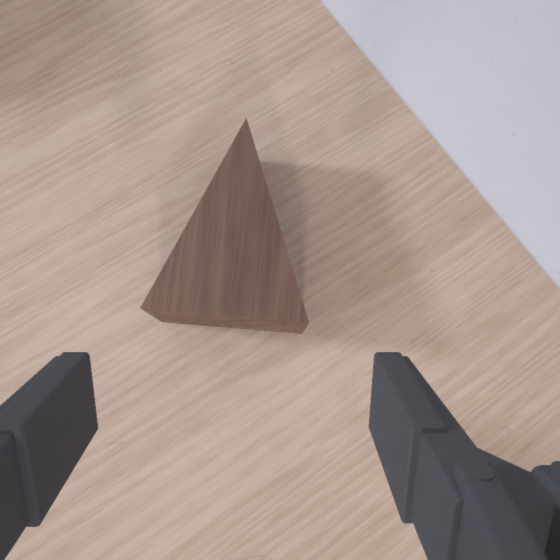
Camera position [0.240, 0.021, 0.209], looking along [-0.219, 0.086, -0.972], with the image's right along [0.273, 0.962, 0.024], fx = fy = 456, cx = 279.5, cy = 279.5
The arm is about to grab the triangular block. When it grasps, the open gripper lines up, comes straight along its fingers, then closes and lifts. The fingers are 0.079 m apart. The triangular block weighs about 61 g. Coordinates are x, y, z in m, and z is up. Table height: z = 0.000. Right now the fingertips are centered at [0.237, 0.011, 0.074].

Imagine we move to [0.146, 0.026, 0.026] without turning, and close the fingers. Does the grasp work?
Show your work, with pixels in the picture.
Open fingertips: [129, 172] and [311, 174]
Their height above the table: 0.026 m
Way in: clear.
The fingers overlap it by 0.019 m from their tips.
Width at the pads: 0.029 m
Once gripped, the pads press on it about 25° from head-on.
Weight: about 61 g
Center of mass: [235, 257]
The pads can hold that.
Answer: Yes.
